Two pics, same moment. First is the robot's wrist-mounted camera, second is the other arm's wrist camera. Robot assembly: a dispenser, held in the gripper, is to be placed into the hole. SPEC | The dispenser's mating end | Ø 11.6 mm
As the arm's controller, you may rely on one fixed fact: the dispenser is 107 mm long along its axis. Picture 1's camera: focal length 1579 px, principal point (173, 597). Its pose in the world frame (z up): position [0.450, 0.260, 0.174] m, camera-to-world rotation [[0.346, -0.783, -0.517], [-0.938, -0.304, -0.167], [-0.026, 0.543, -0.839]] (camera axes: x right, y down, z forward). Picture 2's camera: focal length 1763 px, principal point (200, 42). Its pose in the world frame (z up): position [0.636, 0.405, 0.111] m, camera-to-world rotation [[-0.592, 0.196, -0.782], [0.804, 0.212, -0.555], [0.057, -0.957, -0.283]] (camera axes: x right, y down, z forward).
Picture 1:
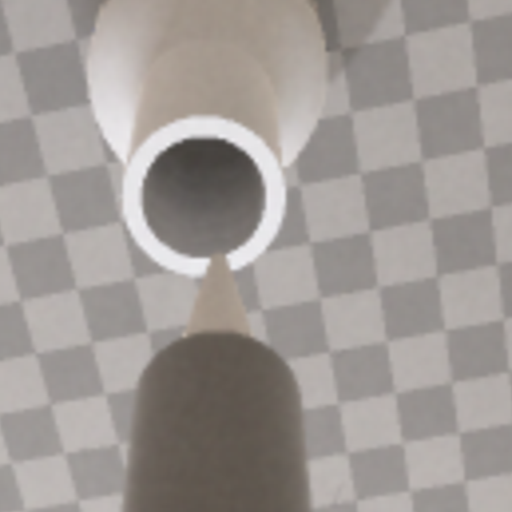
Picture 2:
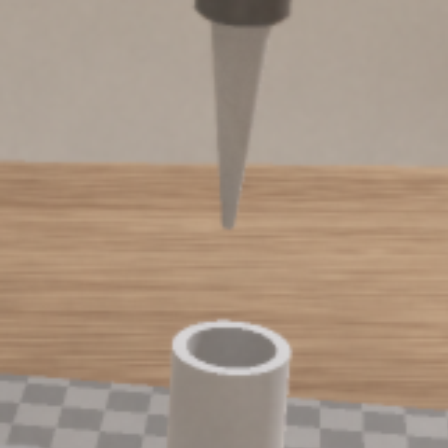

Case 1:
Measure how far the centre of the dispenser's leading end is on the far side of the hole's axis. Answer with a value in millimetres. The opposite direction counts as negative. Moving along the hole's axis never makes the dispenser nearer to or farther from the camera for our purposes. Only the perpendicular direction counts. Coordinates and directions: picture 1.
-0.2

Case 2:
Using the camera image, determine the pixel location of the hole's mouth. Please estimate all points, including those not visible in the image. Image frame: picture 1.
(203, 198)

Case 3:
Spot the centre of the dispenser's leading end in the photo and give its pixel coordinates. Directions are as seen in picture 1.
(218, 261)

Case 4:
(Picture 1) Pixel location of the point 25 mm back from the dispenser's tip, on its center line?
(218, 342)

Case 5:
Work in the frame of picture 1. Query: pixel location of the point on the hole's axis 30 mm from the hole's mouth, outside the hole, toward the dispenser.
(200, 279)

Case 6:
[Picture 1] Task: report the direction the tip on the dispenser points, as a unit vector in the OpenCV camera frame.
[0.03, -0.54, 0.84]

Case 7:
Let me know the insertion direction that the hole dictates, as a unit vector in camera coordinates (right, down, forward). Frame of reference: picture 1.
[0.03, -0.54, 0.84]

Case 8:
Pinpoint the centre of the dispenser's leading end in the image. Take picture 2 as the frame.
(228, 226)

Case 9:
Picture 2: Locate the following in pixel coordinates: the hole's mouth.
(231, 347)

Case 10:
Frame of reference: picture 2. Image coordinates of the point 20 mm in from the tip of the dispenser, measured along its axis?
(234, 124)

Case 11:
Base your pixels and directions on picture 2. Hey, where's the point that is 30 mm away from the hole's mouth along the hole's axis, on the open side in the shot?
(241, 199)

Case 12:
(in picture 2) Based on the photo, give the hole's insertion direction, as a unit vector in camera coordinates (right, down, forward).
[-0.06, 0.96, 0.28]

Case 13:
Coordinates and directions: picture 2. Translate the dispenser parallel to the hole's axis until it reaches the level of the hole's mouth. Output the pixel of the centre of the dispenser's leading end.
(220, 345)

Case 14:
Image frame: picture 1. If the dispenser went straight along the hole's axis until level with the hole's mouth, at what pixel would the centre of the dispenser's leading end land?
(219, 197)

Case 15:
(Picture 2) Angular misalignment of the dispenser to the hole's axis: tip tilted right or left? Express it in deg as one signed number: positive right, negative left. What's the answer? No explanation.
0
